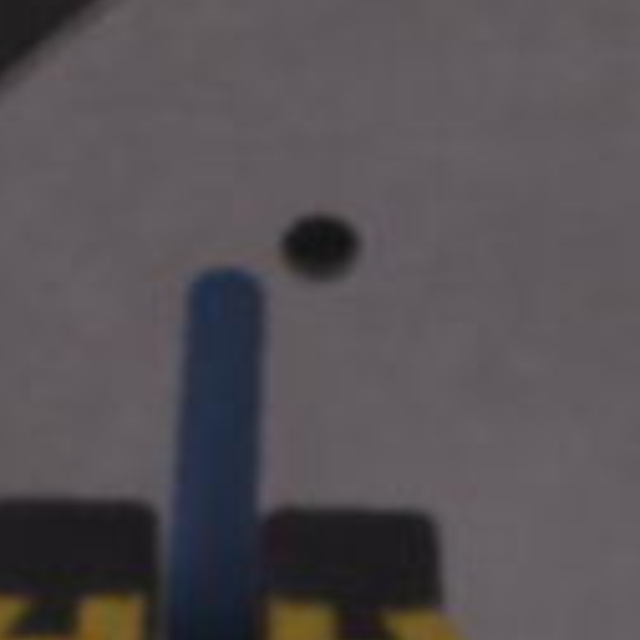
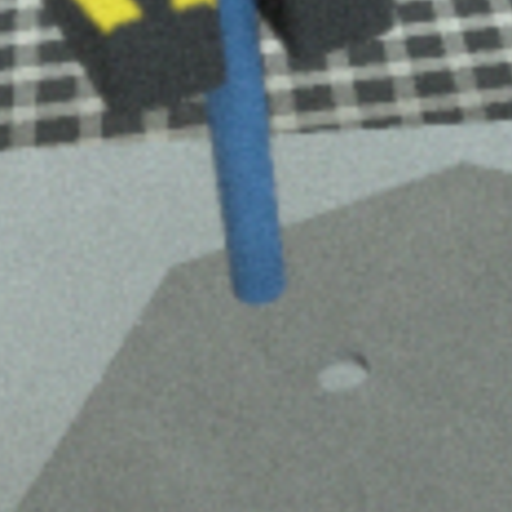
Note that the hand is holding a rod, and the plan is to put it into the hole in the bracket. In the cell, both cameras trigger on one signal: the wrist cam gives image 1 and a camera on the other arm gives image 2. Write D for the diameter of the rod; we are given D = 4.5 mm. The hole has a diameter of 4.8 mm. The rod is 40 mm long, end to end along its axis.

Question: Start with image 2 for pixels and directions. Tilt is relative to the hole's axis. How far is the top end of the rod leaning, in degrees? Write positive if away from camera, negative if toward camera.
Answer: -2°
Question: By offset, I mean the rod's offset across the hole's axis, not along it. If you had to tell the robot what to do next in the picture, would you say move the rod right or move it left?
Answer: I'd say move it right.
